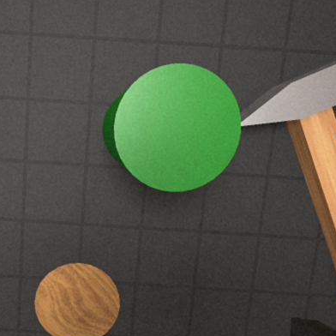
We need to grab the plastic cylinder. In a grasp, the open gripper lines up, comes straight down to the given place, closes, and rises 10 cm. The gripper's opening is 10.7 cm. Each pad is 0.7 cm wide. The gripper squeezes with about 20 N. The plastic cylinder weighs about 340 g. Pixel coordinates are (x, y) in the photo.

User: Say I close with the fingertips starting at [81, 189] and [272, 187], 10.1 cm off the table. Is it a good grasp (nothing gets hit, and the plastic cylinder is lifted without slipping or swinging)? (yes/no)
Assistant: no
